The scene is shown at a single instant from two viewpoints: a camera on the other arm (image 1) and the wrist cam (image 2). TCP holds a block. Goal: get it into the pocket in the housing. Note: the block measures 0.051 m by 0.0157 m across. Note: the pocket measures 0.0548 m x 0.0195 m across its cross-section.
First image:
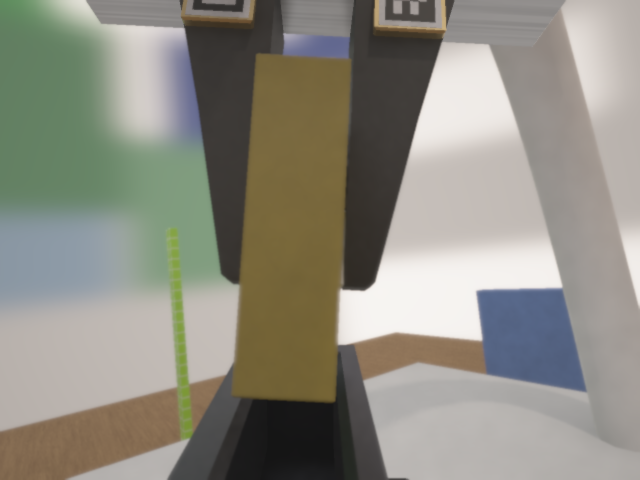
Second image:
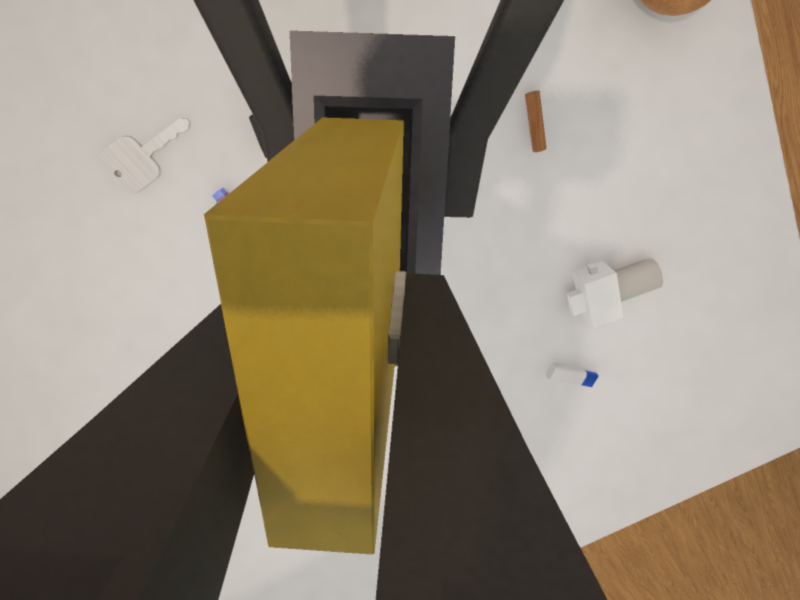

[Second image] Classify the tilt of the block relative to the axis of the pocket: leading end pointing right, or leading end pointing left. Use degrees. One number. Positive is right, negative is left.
3
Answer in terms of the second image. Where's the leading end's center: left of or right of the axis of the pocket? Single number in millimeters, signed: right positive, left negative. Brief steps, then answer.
Leading end at [364, 241], pocket at [367, 232]
Gap along the axis ≈ 8.3 mm
Pushed straight in, it lands at [367, 233]
Its miss has a component of 0.1 px left
Scale that way ≈ 4.22 px/mm
Offset = 0.1 / 4.22 = 0.0 mm
So: 0.0
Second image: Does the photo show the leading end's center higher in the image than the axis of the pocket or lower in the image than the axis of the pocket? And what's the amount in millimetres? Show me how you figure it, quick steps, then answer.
Leading end at [364, 241], pocket at [367, 232]
Gap along the axis ≈ 8.3 mm
Pushed straight in, it lands at [367, 233]
Its miss has a component of 1.3 px down in the image
Scale that way ≈ 4.17 px/mm
Offset = 1.3 / 4.17 = 0.3 mm
So: 0.3 mm lower
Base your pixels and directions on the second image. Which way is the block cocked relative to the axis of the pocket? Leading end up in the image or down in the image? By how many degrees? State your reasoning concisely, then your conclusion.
Leading end at [364, 241]
50 mm back along its center line: [317, 393]
If it were straight, that would be at [335, 334]
The difference has a component of 62.5 px down in the image
At about 7.19 px/mm, that's 62.5 / 7.19 = 8.7 mm
Its tail end leans asin(8.7 / 50) = 10° that way, so its leading end points up in the image
So: 10° up
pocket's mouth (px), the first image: [293, 400]
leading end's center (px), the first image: [293, 363]
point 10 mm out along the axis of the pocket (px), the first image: [293, 356]
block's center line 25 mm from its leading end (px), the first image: [300, 248]
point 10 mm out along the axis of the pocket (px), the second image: [364, 241]
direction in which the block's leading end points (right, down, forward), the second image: [0.06, -0.50, 0.86]
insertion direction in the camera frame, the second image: [0.00, -0.34, 0.94]
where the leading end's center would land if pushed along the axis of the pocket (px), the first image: [293, 400]
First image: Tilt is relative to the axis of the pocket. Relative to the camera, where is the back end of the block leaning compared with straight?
Away from the camera
